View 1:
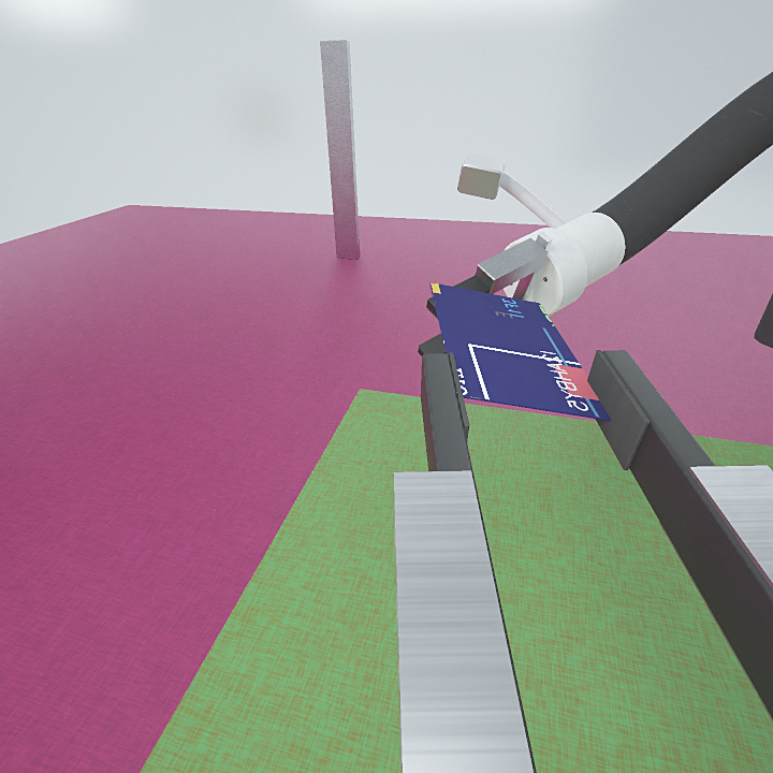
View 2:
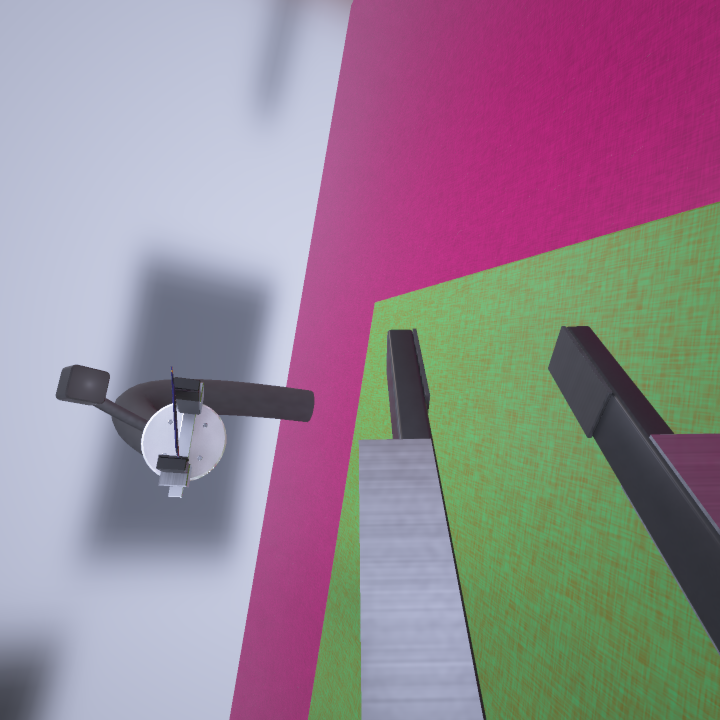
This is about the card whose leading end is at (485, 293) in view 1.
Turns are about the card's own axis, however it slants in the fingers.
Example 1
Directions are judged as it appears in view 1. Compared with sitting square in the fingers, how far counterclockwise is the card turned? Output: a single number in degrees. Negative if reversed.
-13
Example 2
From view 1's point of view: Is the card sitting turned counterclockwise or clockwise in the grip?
clockwise
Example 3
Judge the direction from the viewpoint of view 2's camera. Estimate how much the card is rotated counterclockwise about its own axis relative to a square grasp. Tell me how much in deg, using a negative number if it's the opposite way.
+13
